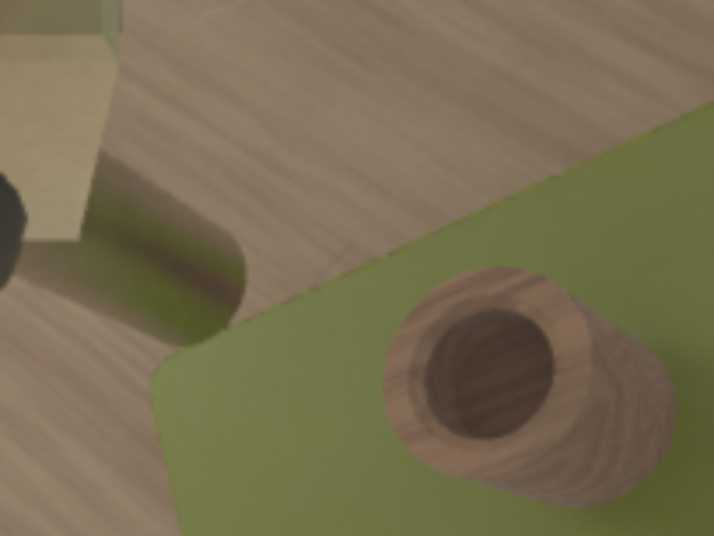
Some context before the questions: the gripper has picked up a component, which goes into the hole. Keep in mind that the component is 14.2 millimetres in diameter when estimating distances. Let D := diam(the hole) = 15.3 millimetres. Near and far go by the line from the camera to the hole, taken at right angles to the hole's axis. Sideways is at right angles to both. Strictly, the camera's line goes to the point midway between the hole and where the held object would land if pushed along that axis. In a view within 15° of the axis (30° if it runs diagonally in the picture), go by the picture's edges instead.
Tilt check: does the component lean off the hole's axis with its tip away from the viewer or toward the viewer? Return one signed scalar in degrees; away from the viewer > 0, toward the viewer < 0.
5
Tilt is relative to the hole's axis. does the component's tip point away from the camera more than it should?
yes
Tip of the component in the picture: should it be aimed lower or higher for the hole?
higher
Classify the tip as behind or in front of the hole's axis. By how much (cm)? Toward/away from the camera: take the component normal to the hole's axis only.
2.6 cm behind
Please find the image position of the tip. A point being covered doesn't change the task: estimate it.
(188, 284)
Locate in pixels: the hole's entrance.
(483, 372)
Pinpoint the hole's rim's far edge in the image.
(427, 348)
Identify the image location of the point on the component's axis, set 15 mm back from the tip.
(129, 252)
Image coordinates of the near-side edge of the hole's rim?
(541, 398)
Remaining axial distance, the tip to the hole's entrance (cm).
2.5 cm
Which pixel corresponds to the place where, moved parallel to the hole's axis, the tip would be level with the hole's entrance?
(285, 325)
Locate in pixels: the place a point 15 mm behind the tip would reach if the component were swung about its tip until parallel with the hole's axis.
(117, 254)
